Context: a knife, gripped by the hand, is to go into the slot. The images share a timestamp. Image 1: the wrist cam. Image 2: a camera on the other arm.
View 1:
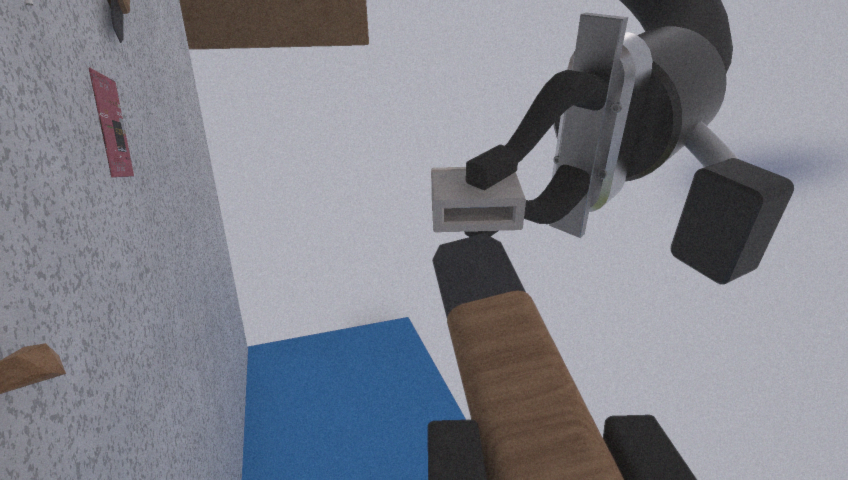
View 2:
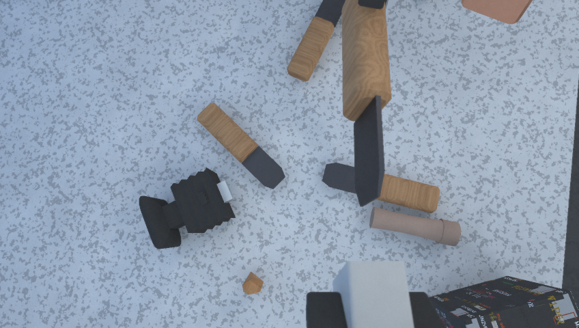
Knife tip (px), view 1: (462, 240)
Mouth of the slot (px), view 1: (478, 215)
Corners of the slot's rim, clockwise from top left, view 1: (444, 209), (514, 207), (512, 221), (444, 223)
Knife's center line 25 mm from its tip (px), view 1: (479, 286)
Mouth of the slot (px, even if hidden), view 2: (362, 273)
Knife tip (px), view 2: (369, 201)
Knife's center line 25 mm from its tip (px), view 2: (367, 137)
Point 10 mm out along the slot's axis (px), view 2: (359, 239)
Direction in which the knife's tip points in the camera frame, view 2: [-0.05, 0.93, -0.35]
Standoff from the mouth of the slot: 26 mm
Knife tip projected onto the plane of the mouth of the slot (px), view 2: (378, 277)
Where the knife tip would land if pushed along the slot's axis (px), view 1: (456, 200)
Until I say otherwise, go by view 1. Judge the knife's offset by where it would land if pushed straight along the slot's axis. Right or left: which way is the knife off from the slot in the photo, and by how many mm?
Left, 7 mm
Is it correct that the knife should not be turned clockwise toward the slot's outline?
No
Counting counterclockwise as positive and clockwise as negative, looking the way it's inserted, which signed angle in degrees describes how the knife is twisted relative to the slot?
11°
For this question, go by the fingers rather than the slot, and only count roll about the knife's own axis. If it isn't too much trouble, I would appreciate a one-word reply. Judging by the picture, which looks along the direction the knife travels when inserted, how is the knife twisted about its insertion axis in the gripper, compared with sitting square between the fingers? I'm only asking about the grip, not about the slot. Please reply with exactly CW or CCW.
CCW
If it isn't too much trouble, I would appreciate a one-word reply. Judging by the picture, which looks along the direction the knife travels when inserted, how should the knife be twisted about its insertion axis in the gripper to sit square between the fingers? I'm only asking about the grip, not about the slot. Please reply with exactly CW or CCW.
CW
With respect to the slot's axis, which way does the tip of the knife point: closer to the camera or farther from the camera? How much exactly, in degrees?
2 degrees farther
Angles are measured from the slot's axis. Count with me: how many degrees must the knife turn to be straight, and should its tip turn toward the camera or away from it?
2 degrees, toward the camera.
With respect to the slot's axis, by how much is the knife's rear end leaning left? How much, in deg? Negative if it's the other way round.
-7
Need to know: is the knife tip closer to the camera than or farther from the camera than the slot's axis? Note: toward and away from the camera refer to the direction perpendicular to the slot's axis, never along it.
Closer
